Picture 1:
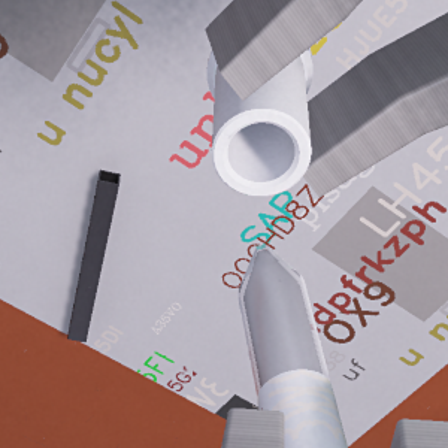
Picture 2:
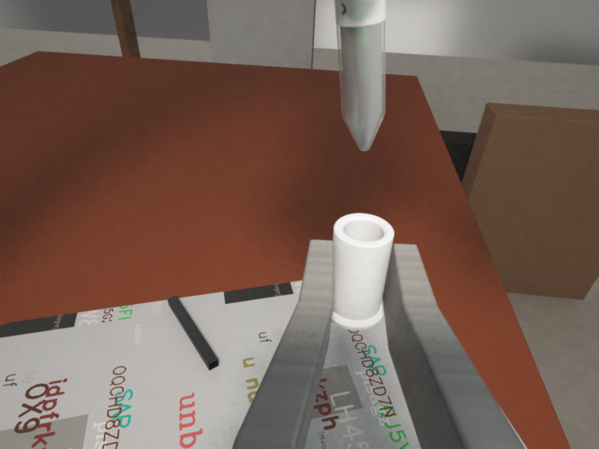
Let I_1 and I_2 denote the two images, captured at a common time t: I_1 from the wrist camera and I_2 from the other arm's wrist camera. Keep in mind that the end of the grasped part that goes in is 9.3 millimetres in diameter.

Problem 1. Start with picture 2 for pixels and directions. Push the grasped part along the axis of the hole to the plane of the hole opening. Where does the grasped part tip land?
(355,224)
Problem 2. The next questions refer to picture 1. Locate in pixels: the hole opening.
(261,155)
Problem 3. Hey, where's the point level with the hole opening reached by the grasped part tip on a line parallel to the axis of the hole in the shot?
(261,170)
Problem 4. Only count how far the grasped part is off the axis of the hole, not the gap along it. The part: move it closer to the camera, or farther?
Closer
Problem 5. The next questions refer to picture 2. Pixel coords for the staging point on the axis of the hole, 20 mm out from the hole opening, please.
(373,156)
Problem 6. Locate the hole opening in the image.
(363,228)
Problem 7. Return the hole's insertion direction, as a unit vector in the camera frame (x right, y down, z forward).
[-0.03, 0.83, 0.56]
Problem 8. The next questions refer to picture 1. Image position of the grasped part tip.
(262,251)
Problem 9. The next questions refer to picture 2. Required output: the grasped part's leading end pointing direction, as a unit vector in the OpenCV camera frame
[0.12, 0.79, 0.60]
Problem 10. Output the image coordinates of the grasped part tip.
(364,148)
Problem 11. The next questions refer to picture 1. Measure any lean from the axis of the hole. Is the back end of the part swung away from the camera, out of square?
Yes
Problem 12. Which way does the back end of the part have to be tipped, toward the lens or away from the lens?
Toward the lens
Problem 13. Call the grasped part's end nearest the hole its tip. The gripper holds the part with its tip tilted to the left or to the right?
The tip is tilted to the left.
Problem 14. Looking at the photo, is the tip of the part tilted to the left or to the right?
To the left.
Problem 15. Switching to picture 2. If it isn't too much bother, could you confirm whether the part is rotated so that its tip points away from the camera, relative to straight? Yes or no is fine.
Yes
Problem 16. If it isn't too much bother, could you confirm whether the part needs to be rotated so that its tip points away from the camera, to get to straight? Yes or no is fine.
No
